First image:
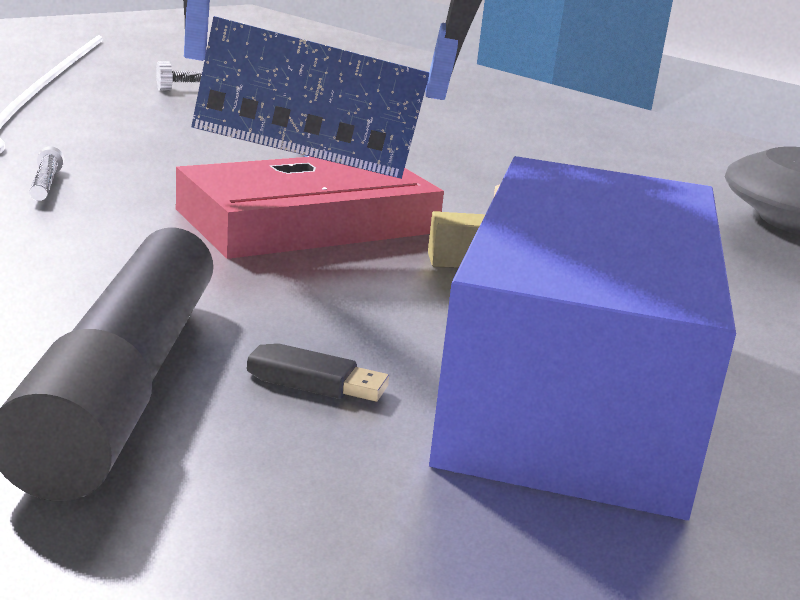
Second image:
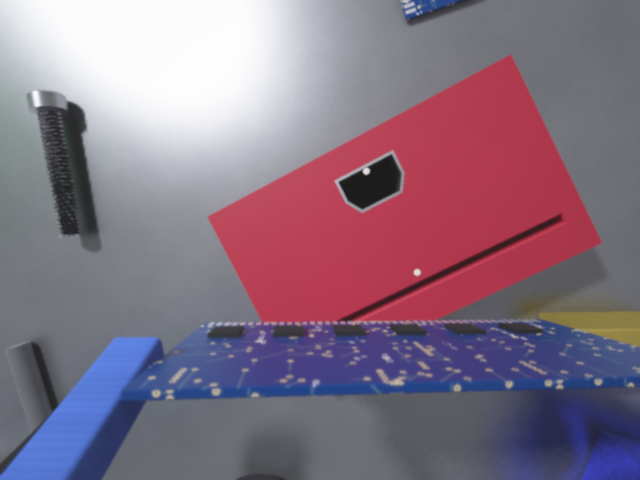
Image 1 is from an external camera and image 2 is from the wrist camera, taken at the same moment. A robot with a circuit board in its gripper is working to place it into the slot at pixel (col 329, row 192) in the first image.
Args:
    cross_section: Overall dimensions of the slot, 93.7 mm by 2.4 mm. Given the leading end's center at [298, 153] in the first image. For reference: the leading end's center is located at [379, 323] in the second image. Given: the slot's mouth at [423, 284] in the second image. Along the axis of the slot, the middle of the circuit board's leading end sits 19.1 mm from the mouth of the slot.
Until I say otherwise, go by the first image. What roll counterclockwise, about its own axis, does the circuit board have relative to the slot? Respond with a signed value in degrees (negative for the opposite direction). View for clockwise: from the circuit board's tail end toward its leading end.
-27
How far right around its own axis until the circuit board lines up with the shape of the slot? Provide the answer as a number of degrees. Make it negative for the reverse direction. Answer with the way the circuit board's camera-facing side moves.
27
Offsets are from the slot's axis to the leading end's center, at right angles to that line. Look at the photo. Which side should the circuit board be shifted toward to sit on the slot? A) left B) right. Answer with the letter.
B
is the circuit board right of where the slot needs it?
no
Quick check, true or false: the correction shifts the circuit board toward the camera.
False
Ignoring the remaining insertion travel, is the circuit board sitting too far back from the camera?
No.
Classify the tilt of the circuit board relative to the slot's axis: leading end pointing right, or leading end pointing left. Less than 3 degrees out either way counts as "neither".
Left
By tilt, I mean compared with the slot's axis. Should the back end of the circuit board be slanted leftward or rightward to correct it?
It should be slanted leftward.
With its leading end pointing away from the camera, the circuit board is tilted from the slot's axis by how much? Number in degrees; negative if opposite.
-6
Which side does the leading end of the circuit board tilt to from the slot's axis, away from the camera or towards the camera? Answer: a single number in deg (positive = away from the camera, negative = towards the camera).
-6
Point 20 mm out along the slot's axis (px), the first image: [332, 149]
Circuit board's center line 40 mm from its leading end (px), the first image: [319, 61]
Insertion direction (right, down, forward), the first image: [-0.09, 0.91, 0.41]
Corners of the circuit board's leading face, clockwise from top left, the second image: [214, 322], [532, 319], [532, 324], [214, 328]
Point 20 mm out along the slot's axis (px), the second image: [436, 300]
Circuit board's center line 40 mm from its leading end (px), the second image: [433, 371]
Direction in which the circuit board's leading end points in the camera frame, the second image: [-0.09, 0.03, 1.00]
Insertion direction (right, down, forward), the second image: [0.08, -0.08, 0.99]
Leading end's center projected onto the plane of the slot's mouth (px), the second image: [376, 305]
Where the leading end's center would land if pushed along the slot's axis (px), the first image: [295, 195]
